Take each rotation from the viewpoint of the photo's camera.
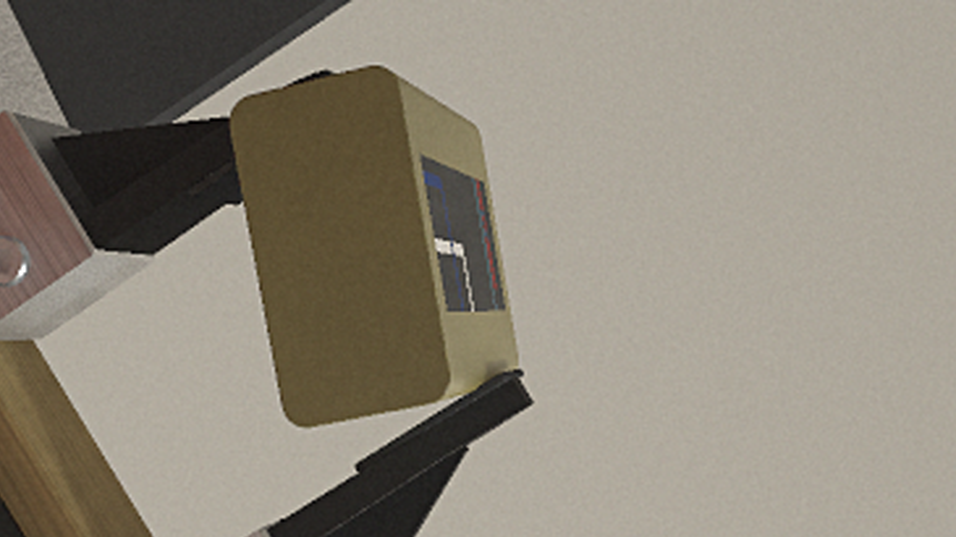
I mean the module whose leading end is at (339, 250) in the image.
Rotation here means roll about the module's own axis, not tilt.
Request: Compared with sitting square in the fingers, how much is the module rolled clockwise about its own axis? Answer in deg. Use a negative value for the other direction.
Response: 21
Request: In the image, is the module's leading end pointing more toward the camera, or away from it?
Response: Toward
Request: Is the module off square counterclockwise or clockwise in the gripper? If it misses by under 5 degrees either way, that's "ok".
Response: Clockwise
